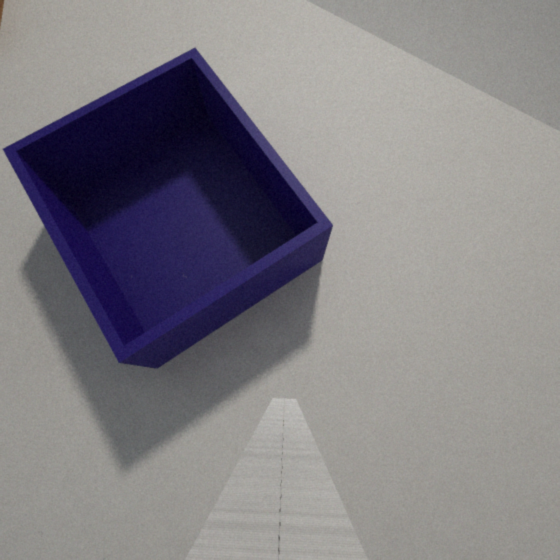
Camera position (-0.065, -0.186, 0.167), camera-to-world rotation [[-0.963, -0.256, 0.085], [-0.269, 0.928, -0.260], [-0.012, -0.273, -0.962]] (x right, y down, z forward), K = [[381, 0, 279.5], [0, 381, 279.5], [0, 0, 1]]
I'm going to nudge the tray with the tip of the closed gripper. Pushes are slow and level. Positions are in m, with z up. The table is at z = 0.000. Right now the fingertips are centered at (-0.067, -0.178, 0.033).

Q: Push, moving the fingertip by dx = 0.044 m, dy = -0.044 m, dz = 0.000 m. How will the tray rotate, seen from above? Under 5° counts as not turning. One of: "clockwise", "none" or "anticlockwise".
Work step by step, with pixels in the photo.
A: The push goes from (283, 413) to (201, 259).
In the photo, it goes mostly up.
The center of mass is at (179, 214). Projected to the push's height, it's at (166, 193).
The push's line passes through the center of mass.
Pushing up, through the center of mass, slides it with almost no turn.
Answer: none

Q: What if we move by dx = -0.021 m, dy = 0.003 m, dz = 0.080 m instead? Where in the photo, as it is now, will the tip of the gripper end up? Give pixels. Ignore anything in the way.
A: (442, 530)

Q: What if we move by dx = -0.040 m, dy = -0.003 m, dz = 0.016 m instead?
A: (421, 445)
